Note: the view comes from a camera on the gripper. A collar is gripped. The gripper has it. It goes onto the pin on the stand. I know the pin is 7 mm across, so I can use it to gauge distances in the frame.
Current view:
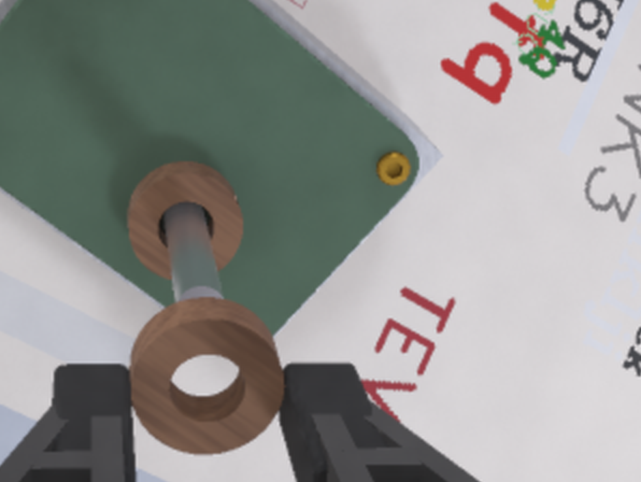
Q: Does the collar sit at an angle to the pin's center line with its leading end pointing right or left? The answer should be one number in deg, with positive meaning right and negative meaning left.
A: 0
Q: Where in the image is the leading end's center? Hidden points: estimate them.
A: (203, 363)
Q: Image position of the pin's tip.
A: (200, 308)
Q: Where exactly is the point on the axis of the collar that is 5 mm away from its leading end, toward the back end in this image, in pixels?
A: (206, 381)
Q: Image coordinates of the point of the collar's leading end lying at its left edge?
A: (130, 376)
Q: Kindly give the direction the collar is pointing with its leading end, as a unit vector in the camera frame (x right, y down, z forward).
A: [-0.03, -0.44, 0.90]
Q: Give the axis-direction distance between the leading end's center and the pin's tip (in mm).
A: 16.9 mm
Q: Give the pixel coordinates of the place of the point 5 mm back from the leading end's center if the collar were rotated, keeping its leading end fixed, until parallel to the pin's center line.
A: (206, 381)
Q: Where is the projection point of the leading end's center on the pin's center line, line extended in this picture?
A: (210, 362)
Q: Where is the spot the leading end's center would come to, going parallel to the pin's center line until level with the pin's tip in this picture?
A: (194, 310)
